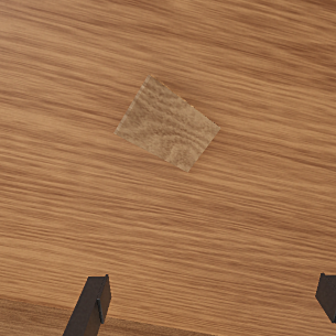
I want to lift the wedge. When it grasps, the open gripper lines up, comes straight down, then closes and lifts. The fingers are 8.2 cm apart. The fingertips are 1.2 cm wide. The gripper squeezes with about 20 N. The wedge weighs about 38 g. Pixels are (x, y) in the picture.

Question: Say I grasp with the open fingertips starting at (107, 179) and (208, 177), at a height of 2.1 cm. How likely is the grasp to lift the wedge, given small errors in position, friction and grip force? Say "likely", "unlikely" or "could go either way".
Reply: unlikely
